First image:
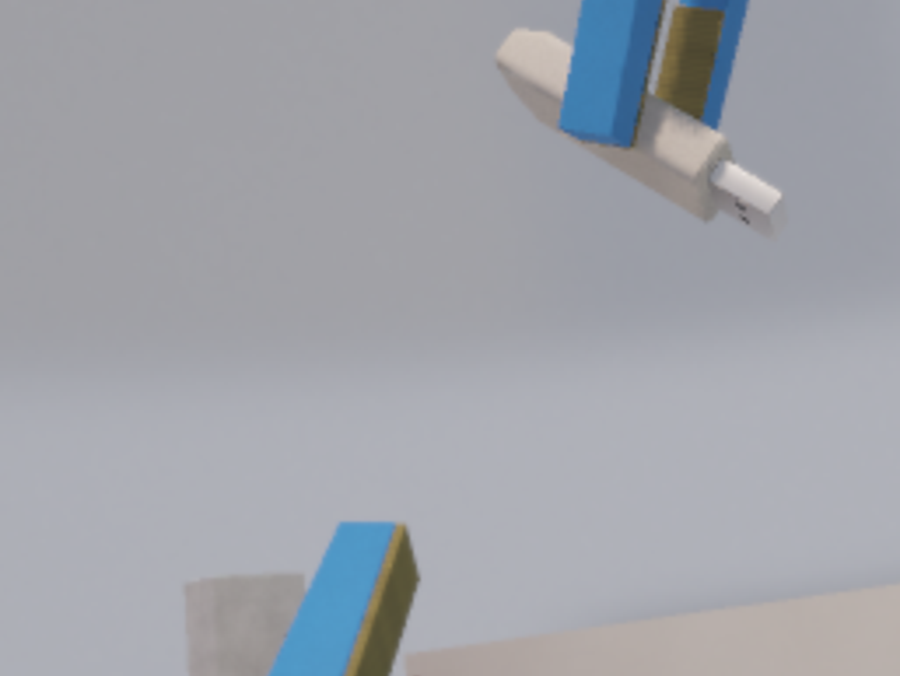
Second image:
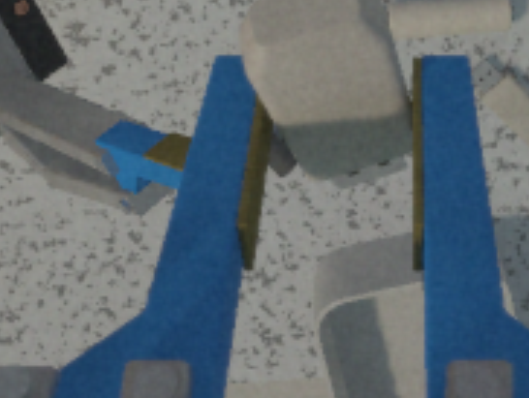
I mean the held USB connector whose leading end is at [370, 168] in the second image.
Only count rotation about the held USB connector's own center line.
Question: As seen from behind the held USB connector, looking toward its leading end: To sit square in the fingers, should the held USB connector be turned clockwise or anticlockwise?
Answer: clockwise
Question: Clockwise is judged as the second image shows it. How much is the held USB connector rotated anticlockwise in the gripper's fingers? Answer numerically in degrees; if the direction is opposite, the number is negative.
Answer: 15.8
